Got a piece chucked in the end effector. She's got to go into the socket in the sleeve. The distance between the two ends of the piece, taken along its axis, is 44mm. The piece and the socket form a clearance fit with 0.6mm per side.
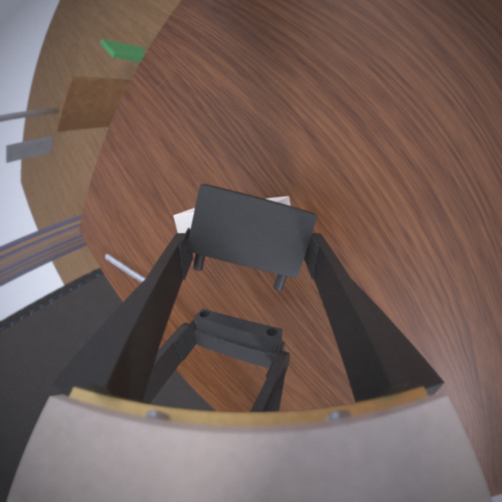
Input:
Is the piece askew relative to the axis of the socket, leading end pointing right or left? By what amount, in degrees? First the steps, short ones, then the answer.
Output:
Leading end at (237, 279)
30 mm back along its center line: (252, 224)
If it were straight, that would be at (233, 224)
The difference has a component of 18.7 px right
At about 2.07 px/mm, that's 18.7 / 2.07 = 9.0 mm
Its tail end leans asin(9.0 / 30) = 17° that way, so its leading end points left
Answer: left, 17°

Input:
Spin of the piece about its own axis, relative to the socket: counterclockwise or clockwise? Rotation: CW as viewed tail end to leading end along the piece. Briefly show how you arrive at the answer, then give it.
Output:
Across its leading end, its midline runs from (192, 268) to (282, 290)
Matched to the socket, that would run from (200, 262) to (280, 297)
So it's rolled about 23° counterclockwise
Answer: counterclockwise

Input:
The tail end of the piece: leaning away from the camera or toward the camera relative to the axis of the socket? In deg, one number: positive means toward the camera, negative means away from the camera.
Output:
-4

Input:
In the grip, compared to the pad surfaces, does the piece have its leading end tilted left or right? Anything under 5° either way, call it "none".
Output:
left

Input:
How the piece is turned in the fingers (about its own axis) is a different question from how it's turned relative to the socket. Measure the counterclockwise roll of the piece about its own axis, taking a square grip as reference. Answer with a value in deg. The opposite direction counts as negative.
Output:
-1

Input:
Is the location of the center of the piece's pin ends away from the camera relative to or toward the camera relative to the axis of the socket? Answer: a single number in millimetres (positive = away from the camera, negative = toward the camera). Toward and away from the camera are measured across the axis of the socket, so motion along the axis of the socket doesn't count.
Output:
1.6

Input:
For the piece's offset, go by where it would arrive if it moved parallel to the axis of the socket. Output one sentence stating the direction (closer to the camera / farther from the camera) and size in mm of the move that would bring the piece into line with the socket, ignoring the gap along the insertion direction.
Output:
Move it 1.6 mm closer to the camera.
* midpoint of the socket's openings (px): (236, 322)
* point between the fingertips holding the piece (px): (248, 243)
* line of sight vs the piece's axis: 66°
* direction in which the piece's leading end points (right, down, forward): [-0.25, 0.93, 0.28]
